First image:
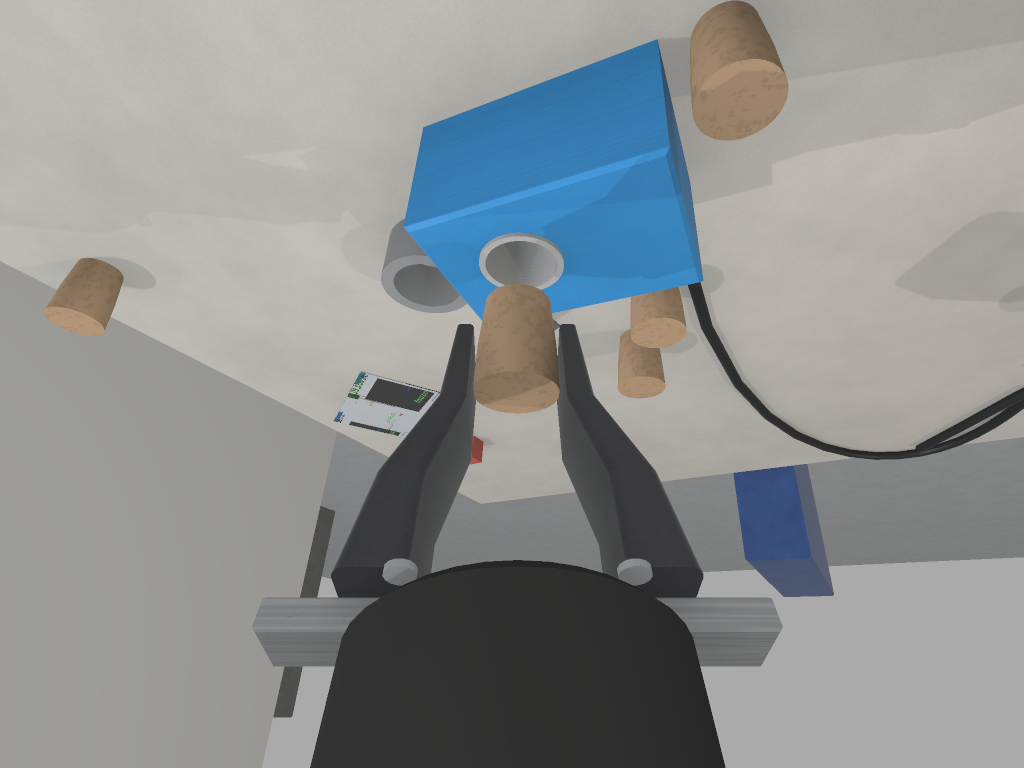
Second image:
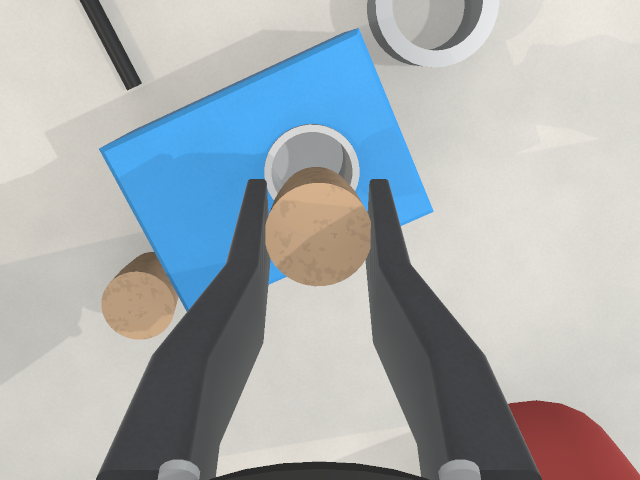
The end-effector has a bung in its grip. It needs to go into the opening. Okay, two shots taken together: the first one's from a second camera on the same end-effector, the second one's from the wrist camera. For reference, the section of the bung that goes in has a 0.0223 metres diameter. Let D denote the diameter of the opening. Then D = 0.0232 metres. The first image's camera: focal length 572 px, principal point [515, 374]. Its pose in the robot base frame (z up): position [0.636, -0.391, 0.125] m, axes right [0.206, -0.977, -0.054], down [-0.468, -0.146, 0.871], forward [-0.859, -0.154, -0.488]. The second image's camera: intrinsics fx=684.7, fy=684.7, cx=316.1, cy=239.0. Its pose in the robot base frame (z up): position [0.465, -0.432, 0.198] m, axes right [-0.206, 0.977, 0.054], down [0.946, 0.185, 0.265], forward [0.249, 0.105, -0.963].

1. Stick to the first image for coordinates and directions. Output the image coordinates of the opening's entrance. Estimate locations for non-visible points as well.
[521, 266]
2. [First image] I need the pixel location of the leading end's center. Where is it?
[518, 304]
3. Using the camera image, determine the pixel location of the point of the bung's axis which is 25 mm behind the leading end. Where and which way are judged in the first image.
[516, 377]
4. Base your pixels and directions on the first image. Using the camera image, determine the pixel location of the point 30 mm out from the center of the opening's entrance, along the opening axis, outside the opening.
[516, 345]
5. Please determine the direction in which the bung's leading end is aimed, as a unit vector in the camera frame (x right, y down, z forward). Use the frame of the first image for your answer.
[0.02, -0.86, 0.51]
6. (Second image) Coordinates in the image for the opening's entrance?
[312, 172]
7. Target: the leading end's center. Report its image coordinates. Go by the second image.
[315, 203]
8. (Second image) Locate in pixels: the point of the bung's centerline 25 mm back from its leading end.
[318, 229]
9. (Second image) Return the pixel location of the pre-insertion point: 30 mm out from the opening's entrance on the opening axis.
[317, 193]
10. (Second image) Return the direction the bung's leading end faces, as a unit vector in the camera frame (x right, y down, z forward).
[-0.02, -0.29, 0.96]
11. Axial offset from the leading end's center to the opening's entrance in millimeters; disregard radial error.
18.8 mm
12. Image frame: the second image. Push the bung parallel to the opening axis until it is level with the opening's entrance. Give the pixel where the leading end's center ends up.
[312, 189]
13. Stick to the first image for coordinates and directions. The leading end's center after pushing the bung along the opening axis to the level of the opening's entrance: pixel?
[521, 255]
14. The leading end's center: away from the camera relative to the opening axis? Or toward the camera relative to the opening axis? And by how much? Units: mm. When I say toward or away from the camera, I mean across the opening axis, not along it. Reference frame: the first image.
Toward, 4.8 mm
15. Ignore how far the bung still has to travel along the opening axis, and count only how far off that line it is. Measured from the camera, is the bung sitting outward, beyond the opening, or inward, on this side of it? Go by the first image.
Inward
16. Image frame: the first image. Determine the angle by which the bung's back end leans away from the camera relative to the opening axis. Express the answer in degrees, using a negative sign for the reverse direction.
-1
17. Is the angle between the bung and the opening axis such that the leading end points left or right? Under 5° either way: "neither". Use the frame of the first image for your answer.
neither
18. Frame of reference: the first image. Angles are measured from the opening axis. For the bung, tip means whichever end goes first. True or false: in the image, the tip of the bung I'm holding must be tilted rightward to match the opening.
True
